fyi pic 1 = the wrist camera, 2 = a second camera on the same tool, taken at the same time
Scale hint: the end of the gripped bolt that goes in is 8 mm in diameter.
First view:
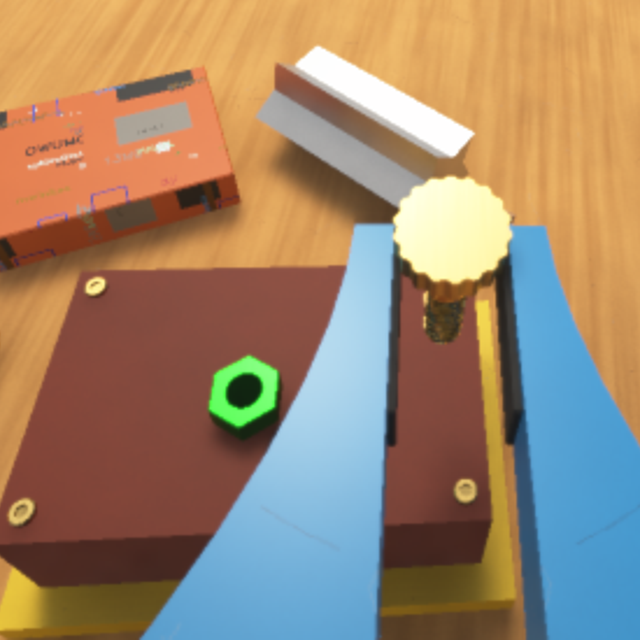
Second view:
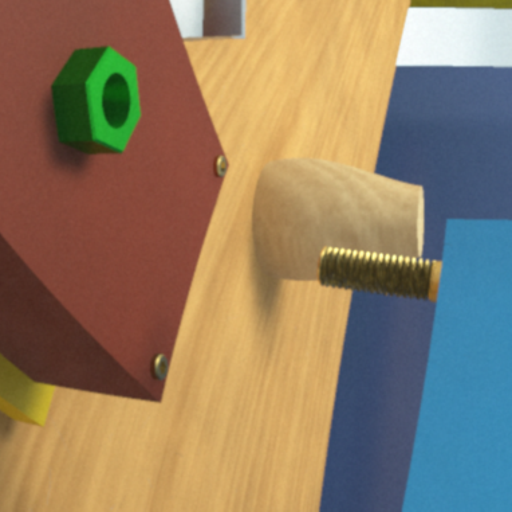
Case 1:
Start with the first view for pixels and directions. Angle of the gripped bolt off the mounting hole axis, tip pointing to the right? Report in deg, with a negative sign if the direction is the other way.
+1.5

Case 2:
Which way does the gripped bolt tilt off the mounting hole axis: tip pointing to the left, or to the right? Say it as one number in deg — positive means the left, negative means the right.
-1.5
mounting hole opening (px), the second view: (116, 100)
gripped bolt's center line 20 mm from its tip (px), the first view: (446, 286)
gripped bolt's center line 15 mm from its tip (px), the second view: (398, 276)
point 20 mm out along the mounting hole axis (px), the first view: (230, 348)
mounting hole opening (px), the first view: (244, 390)
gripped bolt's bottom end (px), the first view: (442, 326)

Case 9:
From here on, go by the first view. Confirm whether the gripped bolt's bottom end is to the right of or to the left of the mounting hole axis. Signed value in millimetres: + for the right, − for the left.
+43.2

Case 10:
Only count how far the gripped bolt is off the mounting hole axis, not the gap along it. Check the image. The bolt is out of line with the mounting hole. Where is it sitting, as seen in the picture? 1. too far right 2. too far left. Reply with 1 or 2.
1

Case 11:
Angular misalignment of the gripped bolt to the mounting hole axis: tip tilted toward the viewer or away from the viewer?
away
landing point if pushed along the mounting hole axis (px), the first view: (438, 381)
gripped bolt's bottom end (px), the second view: (323, 266)
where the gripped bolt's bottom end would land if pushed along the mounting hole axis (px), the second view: (202, 260)

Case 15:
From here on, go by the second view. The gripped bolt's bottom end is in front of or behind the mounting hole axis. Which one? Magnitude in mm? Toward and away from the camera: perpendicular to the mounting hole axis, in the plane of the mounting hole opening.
34.2 mm behind

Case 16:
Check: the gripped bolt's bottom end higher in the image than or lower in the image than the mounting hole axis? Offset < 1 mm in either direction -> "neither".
lower
